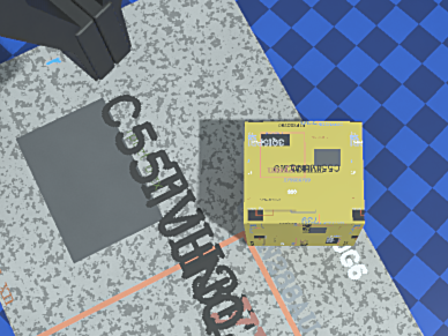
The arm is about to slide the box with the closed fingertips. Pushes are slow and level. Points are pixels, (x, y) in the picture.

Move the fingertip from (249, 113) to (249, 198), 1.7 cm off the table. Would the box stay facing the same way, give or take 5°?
No.
